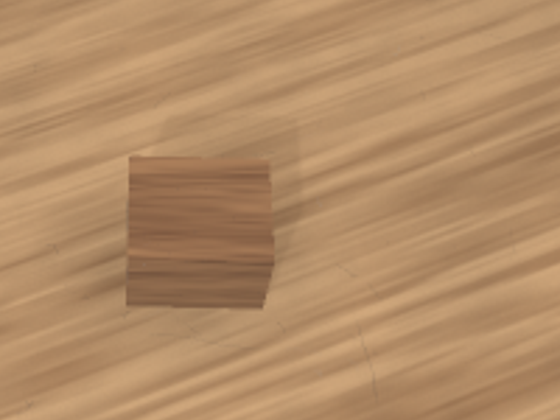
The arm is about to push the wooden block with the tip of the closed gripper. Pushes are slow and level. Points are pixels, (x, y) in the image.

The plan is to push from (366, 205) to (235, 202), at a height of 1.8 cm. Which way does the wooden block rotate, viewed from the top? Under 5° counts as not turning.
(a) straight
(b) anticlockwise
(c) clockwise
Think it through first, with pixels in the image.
In the image, it goes mostly left.
The center of mass is at (196, 233).
The push's line passes above the center of mass.
Pushing left, above the center of mass, turns it counterclockwise.
Answer: b
